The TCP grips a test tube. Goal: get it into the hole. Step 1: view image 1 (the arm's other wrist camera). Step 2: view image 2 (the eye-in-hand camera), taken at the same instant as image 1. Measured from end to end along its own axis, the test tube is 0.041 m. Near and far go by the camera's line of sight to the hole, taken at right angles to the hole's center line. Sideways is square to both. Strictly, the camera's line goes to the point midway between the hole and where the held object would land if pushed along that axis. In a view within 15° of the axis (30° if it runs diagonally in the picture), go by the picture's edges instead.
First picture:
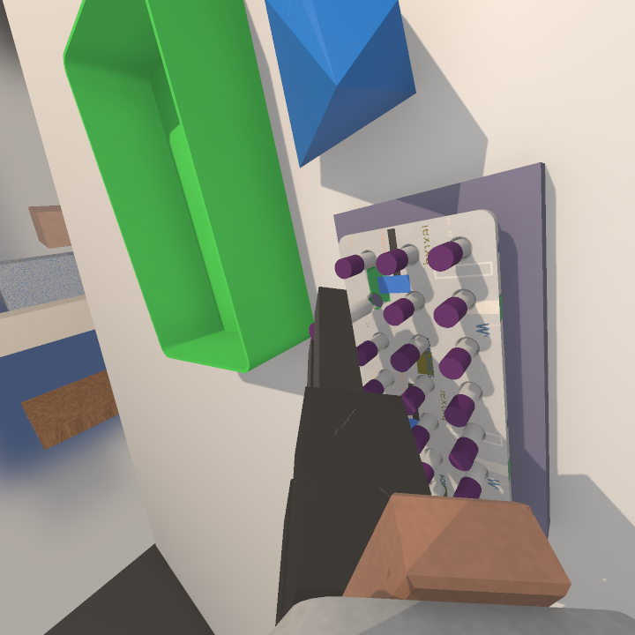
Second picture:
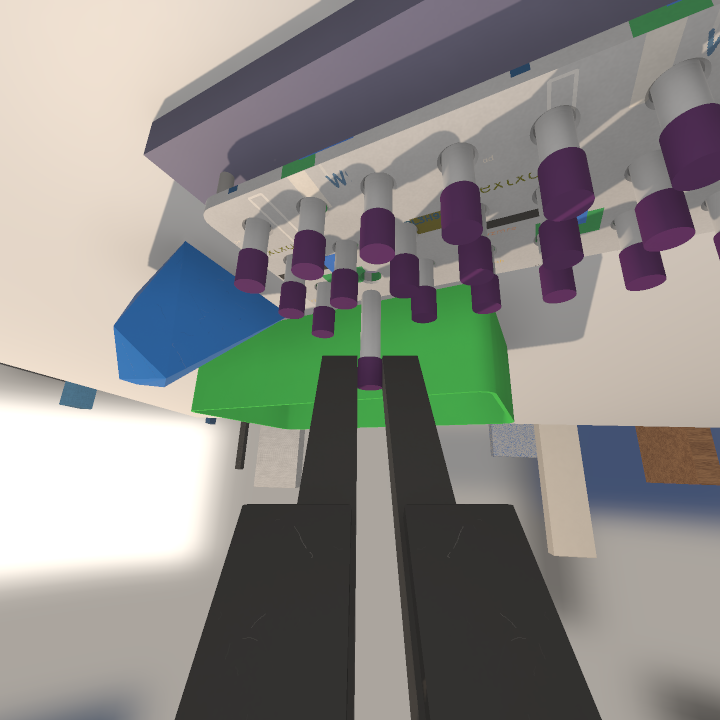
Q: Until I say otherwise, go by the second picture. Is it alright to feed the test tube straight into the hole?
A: Yes. It's lined up and straight, so push it straight in.
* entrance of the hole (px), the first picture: (374, 302)
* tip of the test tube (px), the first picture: (366, 306)
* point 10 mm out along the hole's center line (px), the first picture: (364, 307)
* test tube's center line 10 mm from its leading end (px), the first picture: (356, 311)
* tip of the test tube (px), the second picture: (371, 293)
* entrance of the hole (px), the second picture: (371, 277)
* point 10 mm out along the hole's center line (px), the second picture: (370, 298)
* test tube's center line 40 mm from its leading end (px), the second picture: (369, 385)
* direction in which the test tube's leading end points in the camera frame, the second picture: [0.03, -0.95, 0.30]
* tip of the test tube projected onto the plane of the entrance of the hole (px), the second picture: (371, 277)
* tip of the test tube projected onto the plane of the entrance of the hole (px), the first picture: (374, 302)
